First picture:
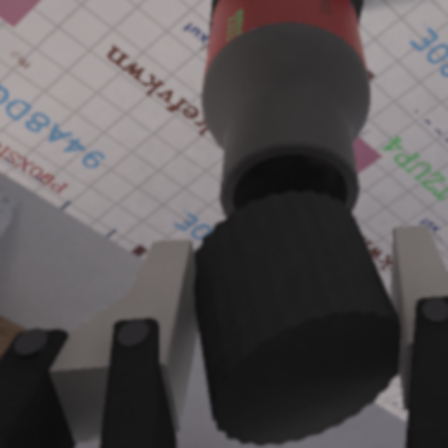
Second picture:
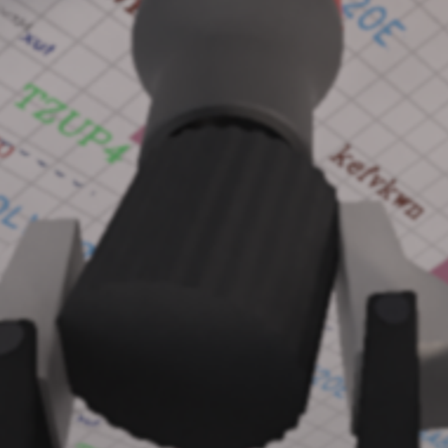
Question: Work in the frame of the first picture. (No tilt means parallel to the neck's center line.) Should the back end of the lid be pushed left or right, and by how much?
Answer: Left, 12°
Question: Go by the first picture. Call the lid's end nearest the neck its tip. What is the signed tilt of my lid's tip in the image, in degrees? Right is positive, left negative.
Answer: -12°
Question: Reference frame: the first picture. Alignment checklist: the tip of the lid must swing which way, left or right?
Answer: right
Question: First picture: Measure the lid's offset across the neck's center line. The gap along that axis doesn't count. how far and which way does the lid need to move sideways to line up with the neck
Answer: 3.0 mm right
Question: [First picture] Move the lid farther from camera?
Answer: No
